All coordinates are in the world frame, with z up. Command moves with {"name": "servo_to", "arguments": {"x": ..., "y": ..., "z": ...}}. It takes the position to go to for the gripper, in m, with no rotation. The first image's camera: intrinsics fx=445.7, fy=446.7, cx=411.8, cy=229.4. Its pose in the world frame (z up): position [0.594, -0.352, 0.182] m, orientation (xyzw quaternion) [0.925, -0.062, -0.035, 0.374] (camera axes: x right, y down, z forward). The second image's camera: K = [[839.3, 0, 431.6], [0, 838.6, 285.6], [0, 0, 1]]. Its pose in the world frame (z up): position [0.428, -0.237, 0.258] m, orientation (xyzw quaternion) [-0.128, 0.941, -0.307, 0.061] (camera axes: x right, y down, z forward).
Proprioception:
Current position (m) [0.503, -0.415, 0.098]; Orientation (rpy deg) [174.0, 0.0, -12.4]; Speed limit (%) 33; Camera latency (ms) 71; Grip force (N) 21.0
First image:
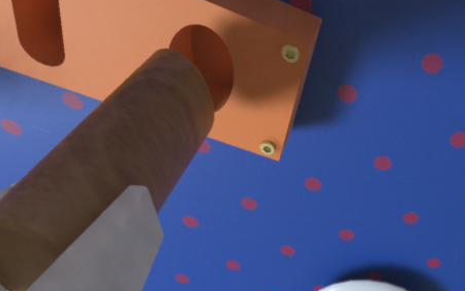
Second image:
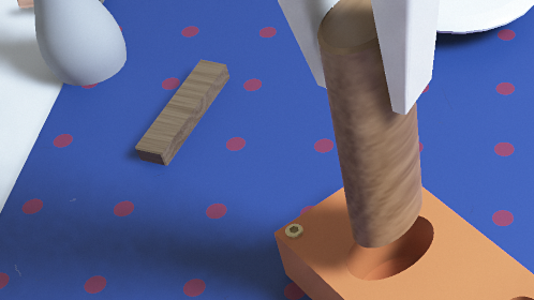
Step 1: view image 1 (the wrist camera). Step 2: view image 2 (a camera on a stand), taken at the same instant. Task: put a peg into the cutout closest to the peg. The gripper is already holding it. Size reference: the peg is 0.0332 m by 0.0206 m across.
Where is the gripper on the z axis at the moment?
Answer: 0.098
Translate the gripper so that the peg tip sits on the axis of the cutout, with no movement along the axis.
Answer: {"name": "servo_to", "arguments": {"x": 0.503, "y": -0.415, "z": 0.098}}
